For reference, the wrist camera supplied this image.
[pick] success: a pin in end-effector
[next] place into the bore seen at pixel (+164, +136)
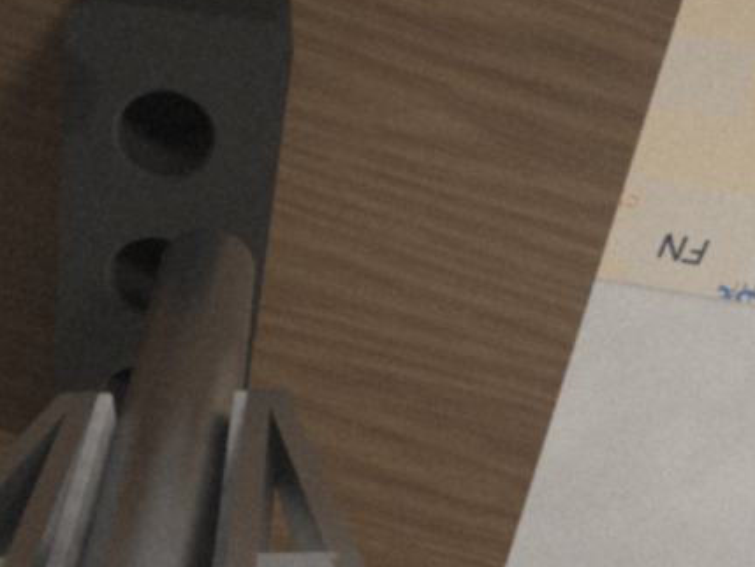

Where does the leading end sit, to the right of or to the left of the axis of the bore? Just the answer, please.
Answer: Right
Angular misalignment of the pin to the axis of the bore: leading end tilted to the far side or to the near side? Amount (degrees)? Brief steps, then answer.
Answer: If it were straight, the pin would be seen about 34° from end-on
It's seen about 35° from end-on
Its back end leans 35 - 34 = 1° to the far side, so its leading end points to the near side
So: Near side, 1 deg
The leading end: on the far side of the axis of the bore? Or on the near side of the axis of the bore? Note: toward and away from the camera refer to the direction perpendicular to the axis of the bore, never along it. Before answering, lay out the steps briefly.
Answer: Leading end at (208, 268), bore at (164, 136)
Gap along the axis ≈ 12.4 mm
Pushed straight in, it lands at (214, 213)
Its miss has a component of 67.6 px to the far side
Scale that way ≈ 7.03 px/mm
Offset = 67.6 / 7.03 = 9.6 mm
So: Far side
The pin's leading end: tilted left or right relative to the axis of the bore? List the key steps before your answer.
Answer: Leading end at (208, 268)
30 mm back along its center line: (171, 465)
If it were straight, that would be at (185, 465)
The difference has a component of 13.0 px left
At about 11.54 px/mm, that's 13.0 / 11.54 = 1.1 mm
Its back end leans asin(1.1 / 30) = 2° that way, so its leading end points right
So: Right
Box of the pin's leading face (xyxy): [161, 228, 254, 307]
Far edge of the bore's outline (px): (157, 177)
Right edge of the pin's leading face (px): (254, 276)
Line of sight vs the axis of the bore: 27 deg
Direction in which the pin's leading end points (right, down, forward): [0.01, -0.43, 0.90]
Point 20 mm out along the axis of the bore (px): (143, 222)
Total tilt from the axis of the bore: 2 deg
